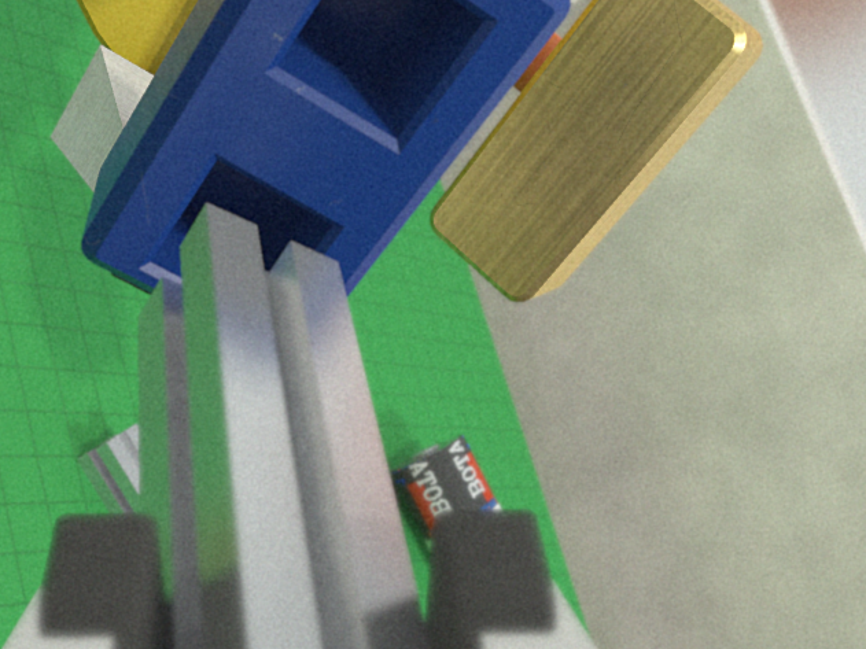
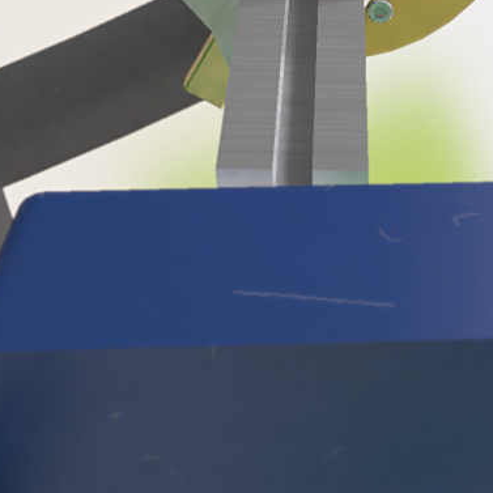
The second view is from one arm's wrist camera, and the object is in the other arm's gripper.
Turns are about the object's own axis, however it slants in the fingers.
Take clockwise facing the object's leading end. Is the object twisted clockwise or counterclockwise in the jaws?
Counterclockwise

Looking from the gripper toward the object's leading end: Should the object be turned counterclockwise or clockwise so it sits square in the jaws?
Counterclockwise

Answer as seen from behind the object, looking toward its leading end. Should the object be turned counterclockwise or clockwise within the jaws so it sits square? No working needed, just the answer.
Counterclockwise

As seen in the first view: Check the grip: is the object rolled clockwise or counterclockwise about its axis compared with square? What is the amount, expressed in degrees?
31° clockwise
